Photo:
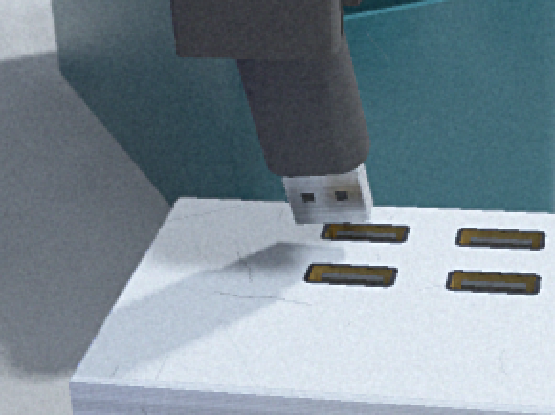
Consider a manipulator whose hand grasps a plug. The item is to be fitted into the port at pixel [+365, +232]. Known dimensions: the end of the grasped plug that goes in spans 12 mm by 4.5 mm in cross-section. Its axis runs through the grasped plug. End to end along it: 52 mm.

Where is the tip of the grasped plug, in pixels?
[334, 214]
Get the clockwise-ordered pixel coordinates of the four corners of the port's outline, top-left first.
[330, 224], [405, 227], [401, 241], [324, 237]
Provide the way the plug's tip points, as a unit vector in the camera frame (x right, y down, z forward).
[0.20, 0.72, 0.66]
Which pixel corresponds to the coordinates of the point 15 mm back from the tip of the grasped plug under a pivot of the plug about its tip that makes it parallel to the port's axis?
[330, 126]
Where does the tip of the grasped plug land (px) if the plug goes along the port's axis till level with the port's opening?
[335, 240]
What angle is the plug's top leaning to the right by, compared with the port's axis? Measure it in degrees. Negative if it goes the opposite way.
-9
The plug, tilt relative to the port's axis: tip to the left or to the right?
right
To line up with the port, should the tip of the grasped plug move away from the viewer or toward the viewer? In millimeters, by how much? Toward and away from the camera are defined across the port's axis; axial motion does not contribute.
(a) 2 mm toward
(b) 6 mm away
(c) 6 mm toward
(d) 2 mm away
d
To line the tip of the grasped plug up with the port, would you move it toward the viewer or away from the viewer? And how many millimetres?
away, 2 mm
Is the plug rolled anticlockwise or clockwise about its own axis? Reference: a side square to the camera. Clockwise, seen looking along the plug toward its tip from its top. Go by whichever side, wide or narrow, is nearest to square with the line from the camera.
clockwise
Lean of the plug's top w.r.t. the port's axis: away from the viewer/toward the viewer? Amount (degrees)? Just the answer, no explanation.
toward, 14 degrees
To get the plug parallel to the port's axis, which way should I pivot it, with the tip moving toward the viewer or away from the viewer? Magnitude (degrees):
toward, 14 degrees
